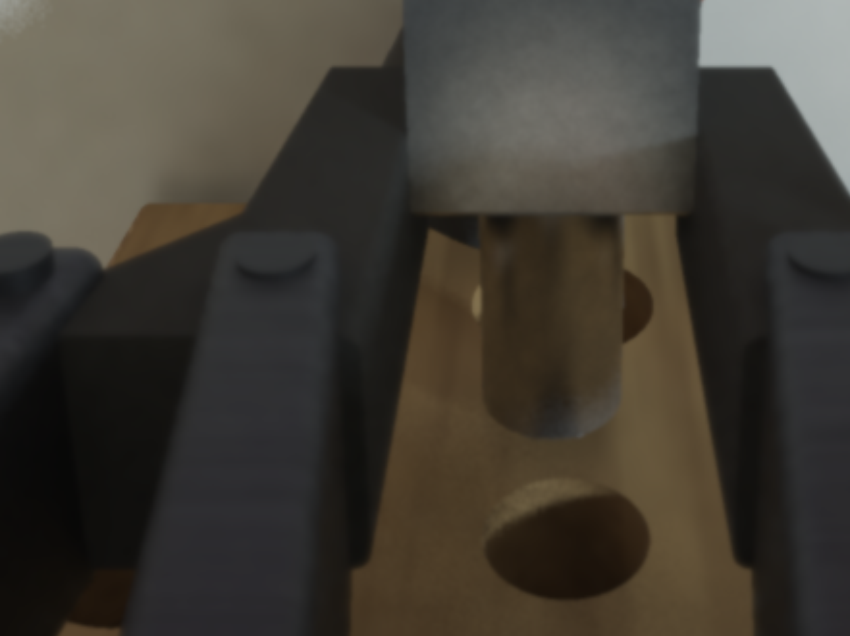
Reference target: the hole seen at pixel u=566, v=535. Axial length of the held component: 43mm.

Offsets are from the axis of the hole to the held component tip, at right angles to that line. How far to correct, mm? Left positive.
-1 mm
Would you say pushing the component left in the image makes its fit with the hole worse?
Yes
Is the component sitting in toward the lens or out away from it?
out
